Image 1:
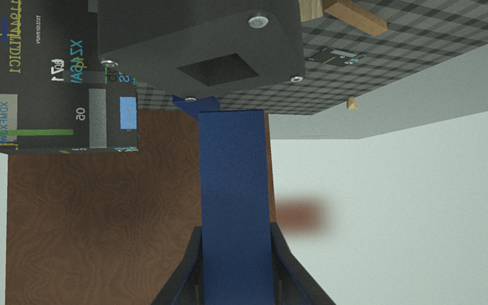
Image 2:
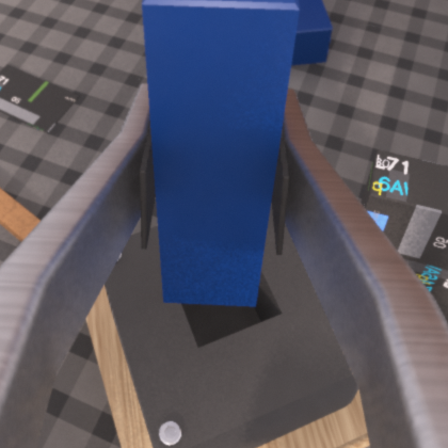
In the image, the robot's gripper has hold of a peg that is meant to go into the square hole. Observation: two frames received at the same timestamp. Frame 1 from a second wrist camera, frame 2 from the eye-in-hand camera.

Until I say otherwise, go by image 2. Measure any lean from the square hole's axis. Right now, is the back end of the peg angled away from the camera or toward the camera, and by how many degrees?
Away from the camera, 2 degrees
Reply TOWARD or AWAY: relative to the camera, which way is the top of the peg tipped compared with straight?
AWAY
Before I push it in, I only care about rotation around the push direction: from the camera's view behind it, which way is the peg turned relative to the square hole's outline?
Clockwise
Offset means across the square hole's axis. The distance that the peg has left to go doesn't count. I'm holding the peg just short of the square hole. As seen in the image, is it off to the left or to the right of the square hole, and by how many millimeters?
To the left, 4 mm
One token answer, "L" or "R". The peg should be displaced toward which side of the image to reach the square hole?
R
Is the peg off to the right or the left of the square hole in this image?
The left
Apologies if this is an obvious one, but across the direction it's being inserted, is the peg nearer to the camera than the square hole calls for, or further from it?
nearer
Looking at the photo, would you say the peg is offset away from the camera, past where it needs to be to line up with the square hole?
No
